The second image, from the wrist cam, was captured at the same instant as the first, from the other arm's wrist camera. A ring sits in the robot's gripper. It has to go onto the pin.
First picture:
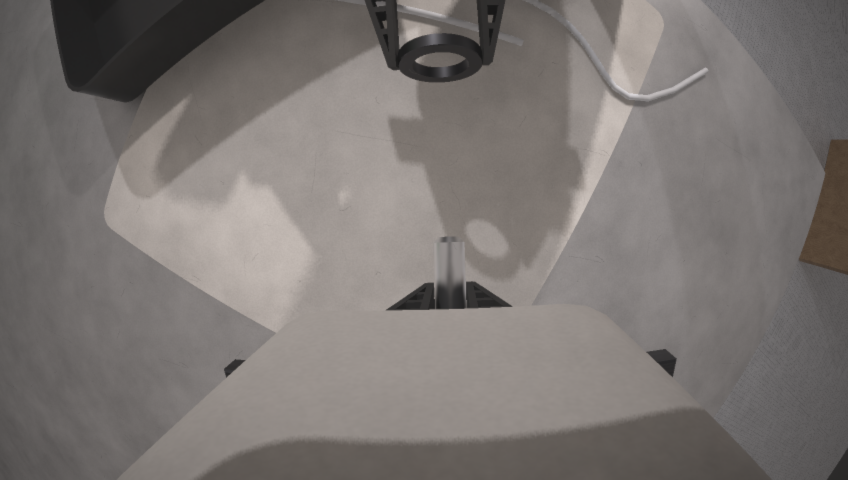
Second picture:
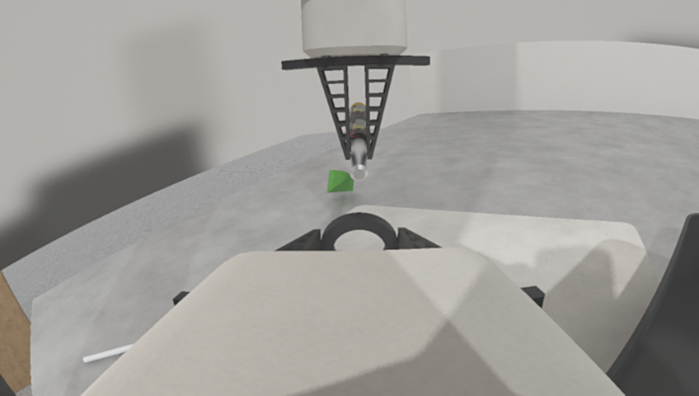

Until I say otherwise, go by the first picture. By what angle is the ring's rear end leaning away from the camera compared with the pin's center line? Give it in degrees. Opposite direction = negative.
0
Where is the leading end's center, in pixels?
(440, 65)
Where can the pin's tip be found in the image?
(448, 236)
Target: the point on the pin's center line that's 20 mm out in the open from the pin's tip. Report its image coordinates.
(446, 180)
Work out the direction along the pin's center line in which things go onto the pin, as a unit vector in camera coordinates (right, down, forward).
[0.04, 1.00, -0.02]
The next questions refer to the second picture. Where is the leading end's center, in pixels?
(359, 243)
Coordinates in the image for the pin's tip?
(359, 174)
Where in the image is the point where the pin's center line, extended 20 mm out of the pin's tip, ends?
(359, 190)
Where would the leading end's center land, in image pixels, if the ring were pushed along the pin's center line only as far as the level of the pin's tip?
(359, 174)
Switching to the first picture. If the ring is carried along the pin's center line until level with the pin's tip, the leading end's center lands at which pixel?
(448, 236)
